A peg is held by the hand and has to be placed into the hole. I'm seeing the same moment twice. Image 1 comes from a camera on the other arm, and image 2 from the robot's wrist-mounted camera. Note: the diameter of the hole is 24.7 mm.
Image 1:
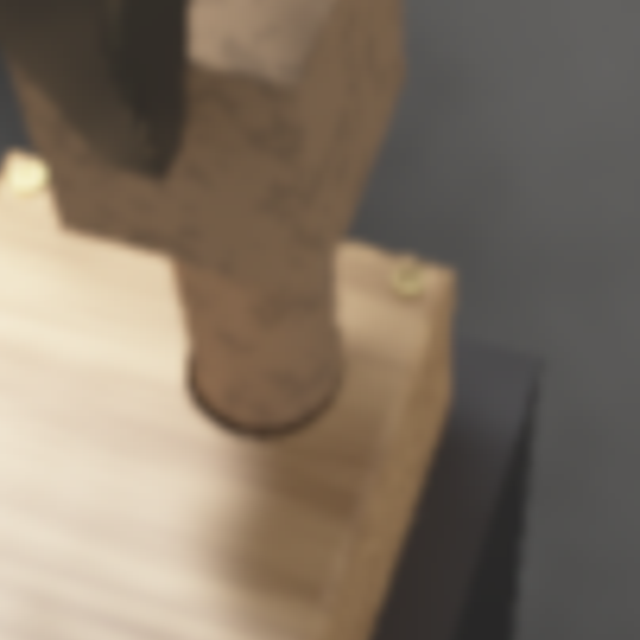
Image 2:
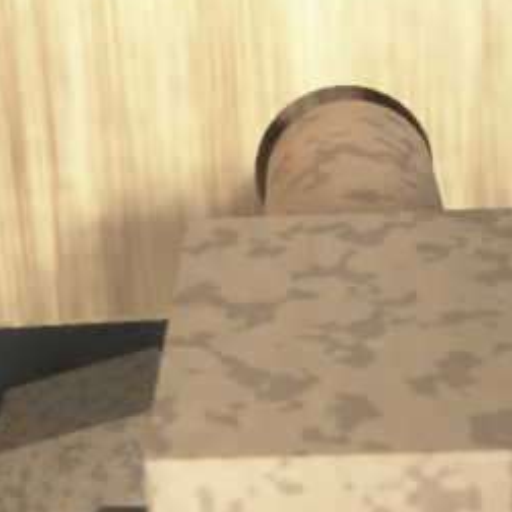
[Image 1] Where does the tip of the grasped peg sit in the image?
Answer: [268, 358]
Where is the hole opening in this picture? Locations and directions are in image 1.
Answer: [263, 367]
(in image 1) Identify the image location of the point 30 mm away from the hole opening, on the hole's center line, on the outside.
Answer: [250, 259]
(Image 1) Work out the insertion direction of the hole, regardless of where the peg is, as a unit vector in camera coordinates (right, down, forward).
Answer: [-0.01, 0.57, 0.82]
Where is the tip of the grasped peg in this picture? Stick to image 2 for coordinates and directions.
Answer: [349, 179]
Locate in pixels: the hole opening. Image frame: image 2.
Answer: [343, 169]
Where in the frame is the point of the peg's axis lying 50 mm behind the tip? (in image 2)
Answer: [367, 349]
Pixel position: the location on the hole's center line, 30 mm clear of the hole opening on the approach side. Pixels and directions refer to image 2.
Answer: [361, 258]
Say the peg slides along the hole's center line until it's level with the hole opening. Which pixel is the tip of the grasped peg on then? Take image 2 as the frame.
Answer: [348, 174]
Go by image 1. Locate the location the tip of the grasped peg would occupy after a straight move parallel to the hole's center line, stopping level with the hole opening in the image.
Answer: [268, 365]
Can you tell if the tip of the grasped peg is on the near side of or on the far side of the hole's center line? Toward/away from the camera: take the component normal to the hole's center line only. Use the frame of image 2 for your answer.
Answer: Far side
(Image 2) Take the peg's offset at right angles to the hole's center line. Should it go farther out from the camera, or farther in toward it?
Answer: Farther in toward the camera, 1 mm.
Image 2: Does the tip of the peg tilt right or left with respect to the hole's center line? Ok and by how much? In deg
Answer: Right, 2 deg
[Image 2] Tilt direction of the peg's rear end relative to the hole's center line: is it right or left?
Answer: Left
